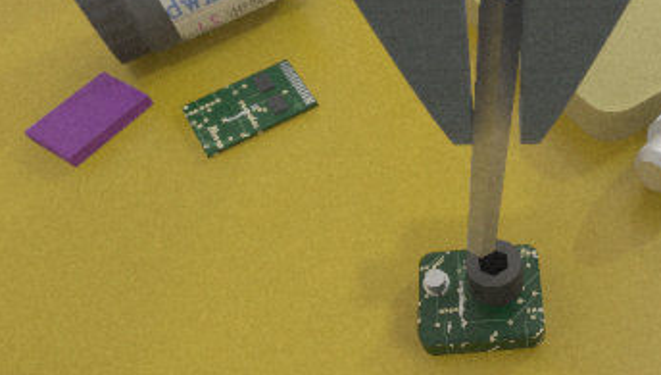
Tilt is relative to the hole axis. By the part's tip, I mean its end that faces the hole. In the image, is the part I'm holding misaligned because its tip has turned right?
No
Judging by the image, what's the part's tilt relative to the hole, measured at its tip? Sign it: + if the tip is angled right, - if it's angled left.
-8°
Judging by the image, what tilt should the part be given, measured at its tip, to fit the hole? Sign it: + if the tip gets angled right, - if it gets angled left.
8°
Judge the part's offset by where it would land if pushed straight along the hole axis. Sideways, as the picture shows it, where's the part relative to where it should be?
Too far left
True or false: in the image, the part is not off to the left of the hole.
False
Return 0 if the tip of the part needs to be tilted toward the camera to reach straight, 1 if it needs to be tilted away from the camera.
0
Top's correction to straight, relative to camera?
3° away from the camera.
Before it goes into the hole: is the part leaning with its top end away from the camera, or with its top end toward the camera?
toward
